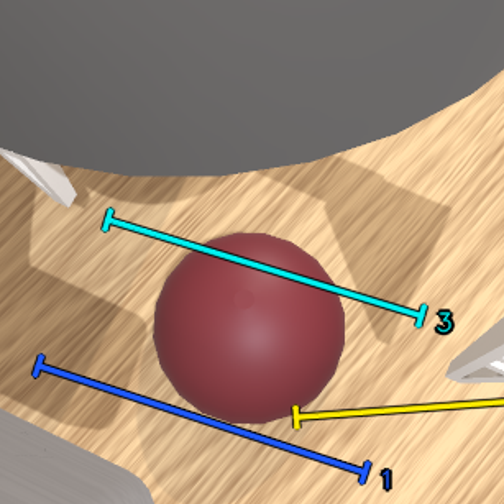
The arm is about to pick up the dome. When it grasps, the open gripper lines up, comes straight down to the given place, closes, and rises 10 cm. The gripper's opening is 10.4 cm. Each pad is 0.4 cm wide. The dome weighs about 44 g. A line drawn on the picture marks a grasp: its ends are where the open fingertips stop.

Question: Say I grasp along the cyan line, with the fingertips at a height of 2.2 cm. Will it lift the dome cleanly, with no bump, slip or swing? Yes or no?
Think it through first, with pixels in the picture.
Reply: Open fingertips: (107, 219) and (421, 315)
Way in: clear.
The fingers overlap it by 0.9 cm from their tips.
They meet a corner or a slope.
That's too steep for friction to hold.
Answer: No
